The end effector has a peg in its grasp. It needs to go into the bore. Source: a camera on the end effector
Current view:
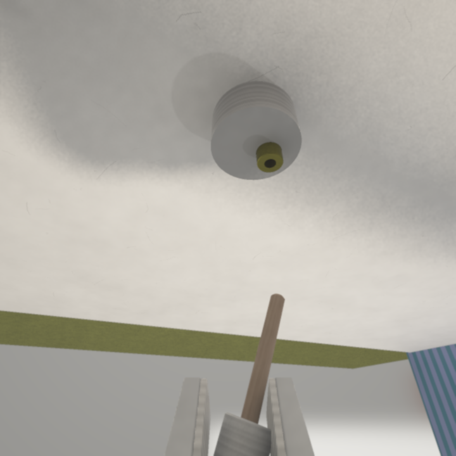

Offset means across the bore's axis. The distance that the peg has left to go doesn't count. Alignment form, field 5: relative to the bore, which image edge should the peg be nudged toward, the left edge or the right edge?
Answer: Right edge
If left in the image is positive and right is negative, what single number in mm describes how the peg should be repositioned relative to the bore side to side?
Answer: -3.1 mm
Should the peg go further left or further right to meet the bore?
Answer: right
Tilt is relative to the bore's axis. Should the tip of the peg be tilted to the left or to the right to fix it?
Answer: The tip should be tilted to the left.
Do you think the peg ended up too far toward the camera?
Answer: No
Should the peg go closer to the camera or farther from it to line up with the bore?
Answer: Closer
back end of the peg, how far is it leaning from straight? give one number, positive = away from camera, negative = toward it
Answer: -4°
